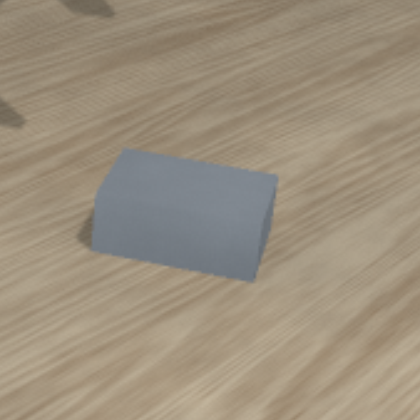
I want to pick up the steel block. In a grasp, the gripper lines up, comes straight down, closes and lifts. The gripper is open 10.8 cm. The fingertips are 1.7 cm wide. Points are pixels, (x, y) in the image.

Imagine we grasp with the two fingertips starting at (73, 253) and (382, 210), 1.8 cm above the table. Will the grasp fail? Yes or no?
Yes
